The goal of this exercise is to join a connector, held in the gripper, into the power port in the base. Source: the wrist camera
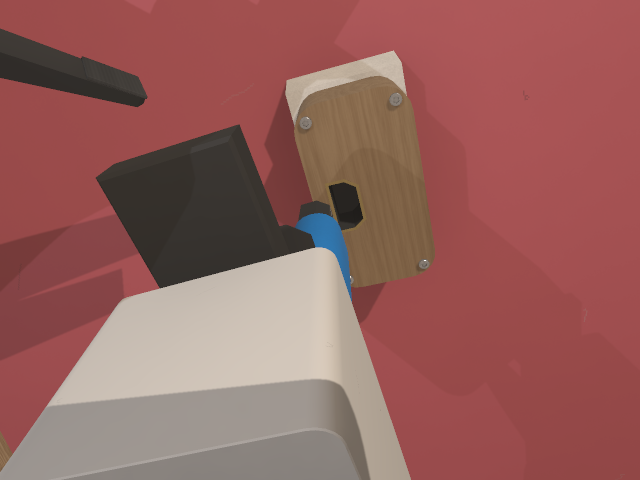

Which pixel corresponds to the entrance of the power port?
(347, 205)
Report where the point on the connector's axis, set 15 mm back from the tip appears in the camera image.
(321, 243)
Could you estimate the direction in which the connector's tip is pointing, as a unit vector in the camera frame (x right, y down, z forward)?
[0.02, -0.43, 0.90]
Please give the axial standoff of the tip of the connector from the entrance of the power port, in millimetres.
15 mm
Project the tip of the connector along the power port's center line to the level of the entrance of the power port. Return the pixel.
(322, 208)
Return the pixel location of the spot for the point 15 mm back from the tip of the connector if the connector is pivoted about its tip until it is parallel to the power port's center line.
(321, 244)
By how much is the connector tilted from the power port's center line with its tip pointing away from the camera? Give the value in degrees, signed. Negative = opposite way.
3
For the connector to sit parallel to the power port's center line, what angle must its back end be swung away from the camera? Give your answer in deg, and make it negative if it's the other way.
3
